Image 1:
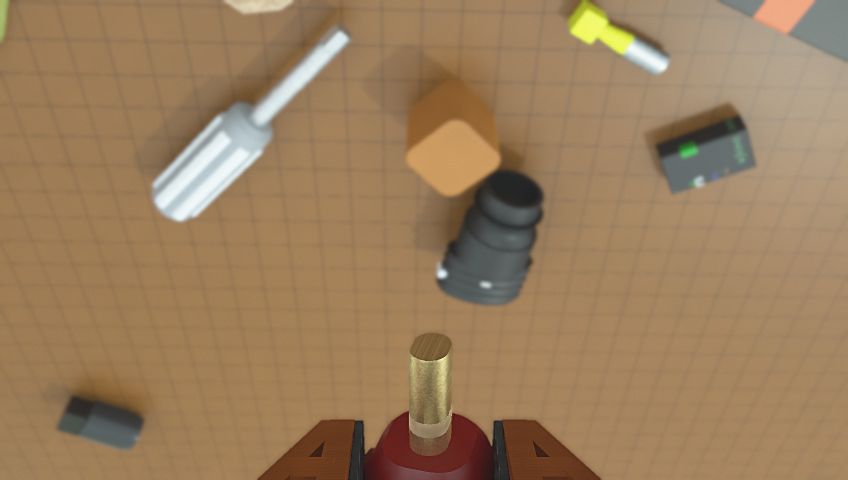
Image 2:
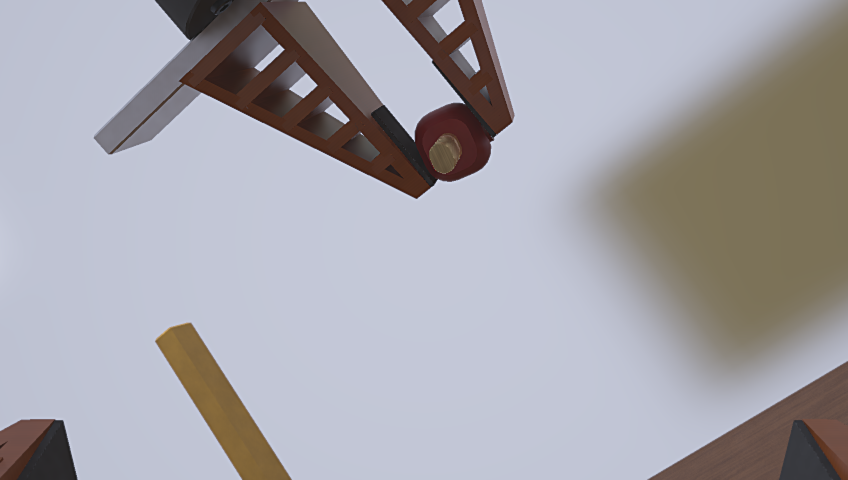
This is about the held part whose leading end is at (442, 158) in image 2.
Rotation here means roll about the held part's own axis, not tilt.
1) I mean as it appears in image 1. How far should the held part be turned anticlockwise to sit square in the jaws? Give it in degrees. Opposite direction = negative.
15
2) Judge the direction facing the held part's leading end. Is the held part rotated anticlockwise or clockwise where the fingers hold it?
clockwise
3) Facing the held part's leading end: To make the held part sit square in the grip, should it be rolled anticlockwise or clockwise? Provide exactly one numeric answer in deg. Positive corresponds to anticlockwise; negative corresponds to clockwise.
15
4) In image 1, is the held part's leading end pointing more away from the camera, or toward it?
toward
